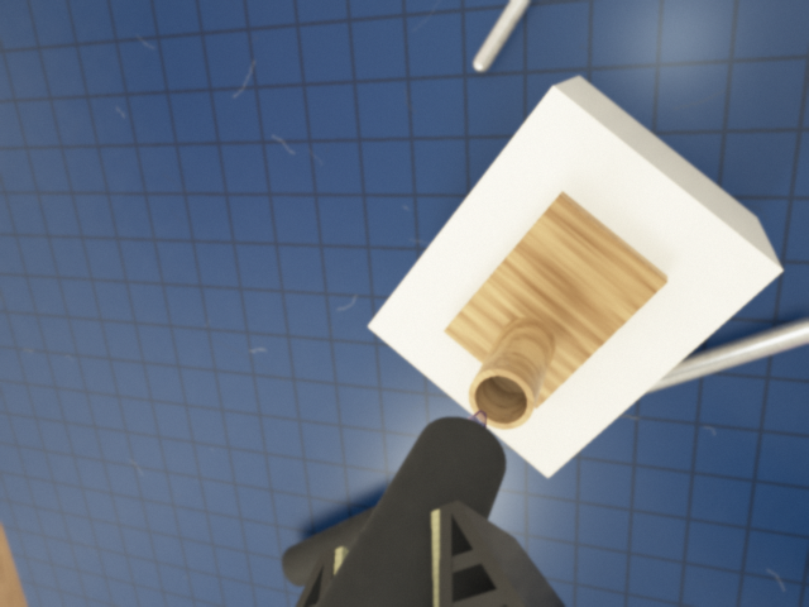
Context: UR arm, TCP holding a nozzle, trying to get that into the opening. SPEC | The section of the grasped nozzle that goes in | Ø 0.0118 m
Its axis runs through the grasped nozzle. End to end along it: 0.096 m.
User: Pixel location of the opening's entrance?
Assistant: (500, 400)
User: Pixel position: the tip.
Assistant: (481, 414)
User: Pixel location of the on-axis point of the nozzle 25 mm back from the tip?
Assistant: (451, 475)
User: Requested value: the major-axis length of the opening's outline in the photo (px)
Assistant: 54
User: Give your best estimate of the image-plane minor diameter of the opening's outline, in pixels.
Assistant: 46
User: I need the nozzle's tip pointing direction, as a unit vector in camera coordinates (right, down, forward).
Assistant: [0.35, -0.37, 0.86]
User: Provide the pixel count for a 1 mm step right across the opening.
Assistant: 4.1
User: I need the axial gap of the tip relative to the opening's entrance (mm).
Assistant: 7.2
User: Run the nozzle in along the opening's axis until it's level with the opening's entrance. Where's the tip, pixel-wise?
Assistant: (488, 400)
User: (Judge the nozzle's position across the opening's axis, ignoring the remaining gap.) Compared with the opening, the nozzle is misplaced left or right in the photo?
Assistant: Left
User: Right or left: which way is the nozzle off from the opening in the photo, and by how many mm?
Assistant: Left, 2.6 mm
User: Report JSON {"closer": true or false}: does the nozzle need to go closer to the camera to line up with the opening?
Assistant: {"closer": true}
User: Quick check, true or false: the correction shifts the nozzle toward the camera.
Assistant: True
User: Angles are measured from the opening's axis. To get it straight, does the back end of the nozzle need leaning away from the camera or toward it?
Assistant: Toward the camera
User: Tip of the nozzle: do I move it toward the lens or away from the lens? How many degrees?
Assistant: Away from the lens, 2°
